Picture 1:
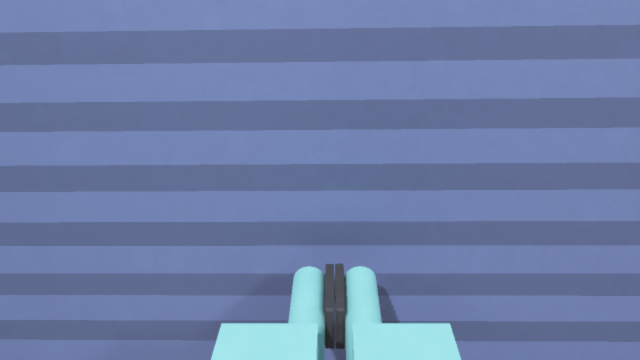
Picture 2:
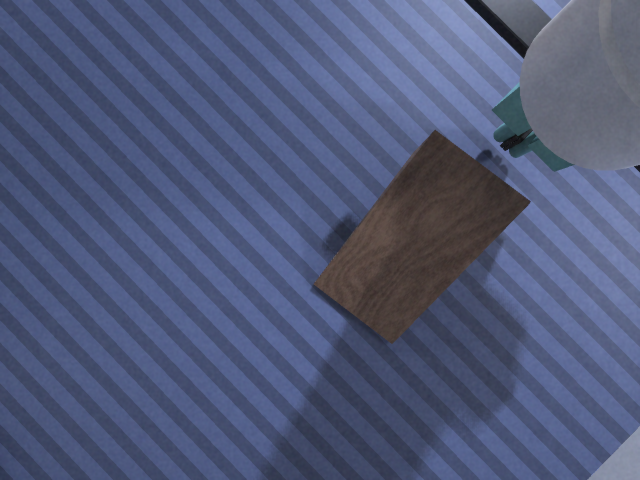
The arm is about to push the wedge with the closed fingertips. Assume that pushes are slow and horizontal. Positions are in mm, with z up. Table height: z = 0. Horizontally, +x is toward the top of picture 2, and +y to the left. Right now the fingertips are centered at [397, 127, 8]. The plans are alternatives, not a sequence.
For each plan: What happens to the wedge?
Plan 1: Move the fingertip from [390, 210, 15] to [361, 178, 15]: It slides, and turns clockwise by about 15° (seen from above).
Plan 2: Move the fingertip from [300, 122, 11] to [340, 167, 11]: It slides along with almost no turn.
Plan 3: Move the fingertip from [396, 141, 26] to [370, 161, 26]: It slides along with almost no turn.
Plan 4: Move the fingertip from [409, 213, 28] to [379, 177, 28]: It slides, and turns clockwise by about 15° (seen from above).
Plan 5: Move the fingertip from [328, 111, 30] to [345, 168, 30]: It slides along with almost no turn.
